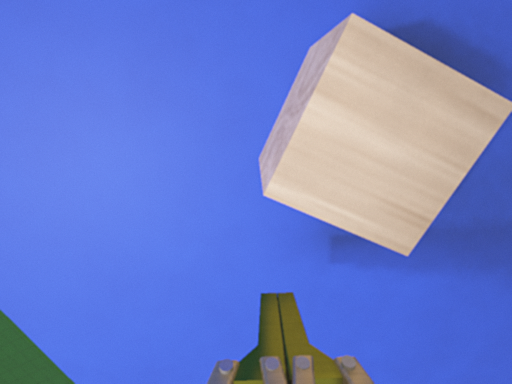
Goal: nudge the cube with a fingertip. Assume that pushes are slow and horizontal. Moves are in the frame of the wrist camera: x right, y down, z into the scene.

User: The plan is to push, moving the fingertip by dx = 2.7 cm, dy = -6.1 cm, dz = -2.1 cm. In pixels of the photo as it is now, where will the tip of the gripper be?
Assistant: (348, 179)

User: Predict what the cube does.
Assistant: It slides along with almost no turn.

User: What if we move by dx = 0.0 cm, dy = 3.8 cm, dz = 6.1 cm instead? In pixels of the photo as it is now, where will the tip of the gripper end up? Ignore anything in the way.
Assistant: (270, 327)

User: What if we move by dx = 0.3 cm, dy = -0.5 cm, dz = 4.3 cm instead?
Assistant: (276, 273)

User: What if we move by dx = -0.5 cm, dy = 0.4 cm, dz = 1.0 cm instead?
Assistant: (264, 309)

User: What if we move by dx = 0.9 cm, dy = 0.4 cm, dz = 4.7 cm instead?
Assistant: (285, 285)
